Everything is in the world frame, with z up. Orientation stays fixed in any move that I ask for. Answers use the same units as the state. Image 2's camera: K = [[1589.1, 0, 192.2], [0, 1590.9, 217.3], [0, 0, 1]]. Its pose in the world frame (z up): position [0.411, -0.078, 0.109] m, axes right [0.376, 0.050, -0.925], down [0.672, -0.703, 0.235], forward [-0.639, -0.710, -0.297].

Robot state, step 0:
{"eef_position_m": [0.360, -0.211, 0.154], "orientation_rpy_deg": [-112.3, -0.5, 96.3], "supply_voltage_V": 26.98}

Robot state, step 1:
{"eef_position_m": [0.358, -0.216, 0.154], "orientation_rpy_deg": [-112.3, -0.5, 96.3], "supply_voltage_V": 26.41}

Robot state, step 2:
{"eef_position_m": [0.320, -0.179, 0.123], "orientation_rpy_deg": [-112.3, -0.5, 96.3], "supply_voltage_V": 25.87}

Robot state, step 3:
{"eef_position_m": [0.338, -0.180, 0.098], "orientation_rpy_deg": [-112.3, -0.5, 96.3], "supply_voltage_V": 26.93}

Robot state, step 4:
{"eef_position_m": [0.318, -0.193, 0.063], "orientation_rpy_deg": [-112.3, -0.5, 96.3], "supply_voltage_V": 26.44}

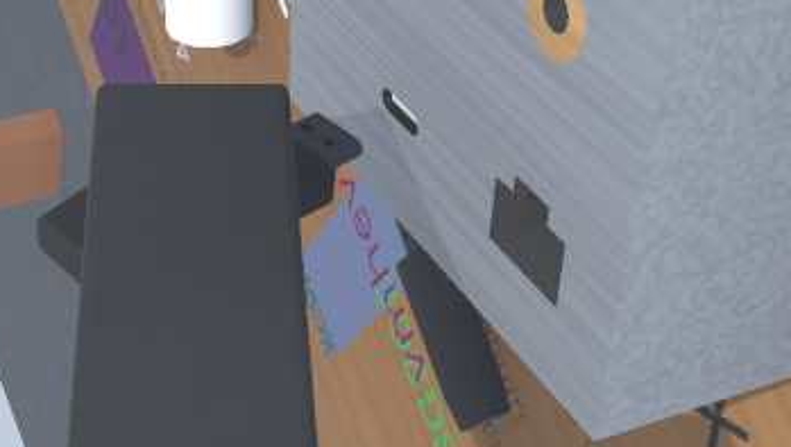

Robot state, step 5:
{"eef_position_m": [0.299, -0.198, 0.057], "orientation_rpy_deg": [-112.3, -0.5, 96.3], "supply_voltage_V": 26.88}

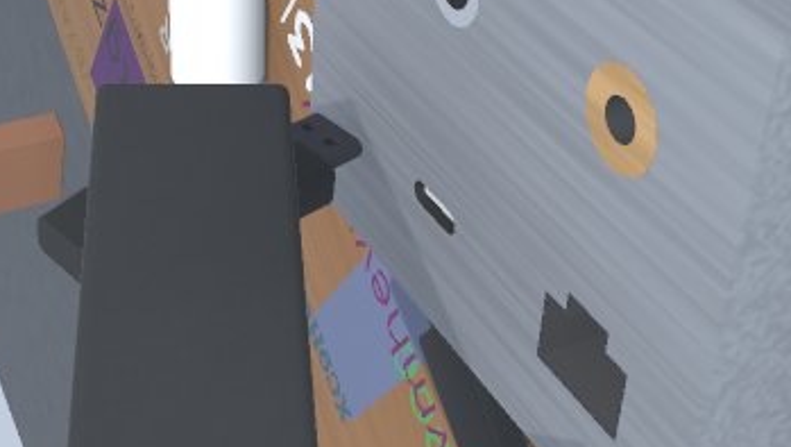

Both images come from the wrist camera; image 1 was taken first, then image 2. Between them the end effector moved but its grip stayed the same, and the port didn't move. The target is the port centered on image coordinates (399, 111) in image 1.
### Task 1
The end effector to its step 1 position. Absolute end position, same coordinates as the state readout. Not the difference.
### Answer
[0.358, -0.216, 0.154]
